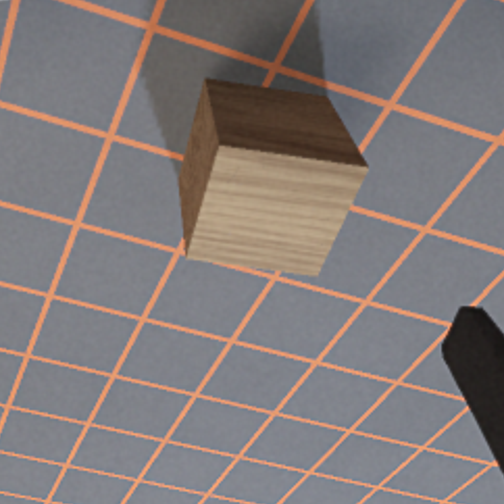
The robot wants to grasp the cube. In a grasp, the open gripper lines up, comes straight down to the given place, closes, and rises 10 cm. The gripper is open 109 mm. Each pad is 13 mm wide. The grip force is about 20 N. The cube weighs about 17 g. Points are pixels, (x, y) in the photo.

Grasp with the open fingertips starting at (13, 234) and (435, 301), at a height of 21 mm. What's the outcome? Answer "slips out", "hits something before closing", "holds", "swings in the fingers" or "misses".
misses
